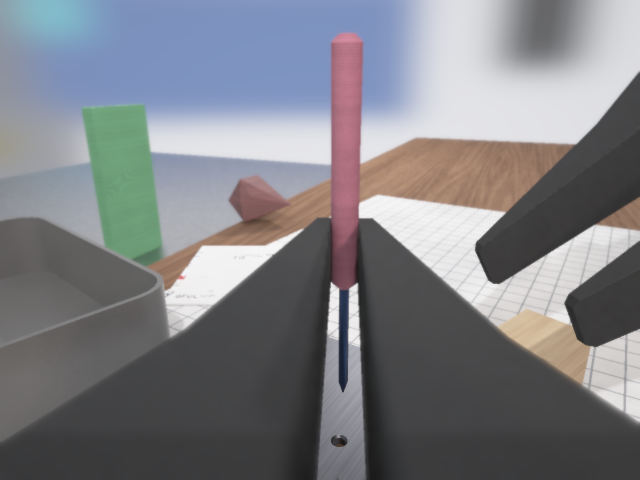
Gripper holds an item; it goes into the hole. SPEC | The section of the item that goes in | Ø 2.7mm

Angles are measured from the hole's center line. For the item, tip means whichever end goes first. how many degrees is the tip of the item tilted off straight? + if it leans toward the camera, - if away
-4°
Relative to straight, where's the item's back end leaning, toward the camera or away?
It's leaning toward the camera.
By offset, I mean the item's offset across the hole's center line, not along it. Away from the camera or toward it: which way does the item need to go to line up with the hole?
toward
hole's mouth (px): (339, 440)
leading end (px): (342, 392)
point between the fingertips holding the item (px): (344, 246)
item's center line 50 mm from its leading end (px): (344, 232)
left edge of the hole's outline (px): (333, 440)
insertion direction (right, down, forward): [0.00, 0.94, 0.33]
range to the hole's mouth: 14.2 cm
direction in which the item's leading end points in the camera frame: [0.01, 0.92, 0.40]
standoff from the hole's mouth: 11.9 mm
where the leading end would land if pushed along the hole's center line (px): (342, 425)
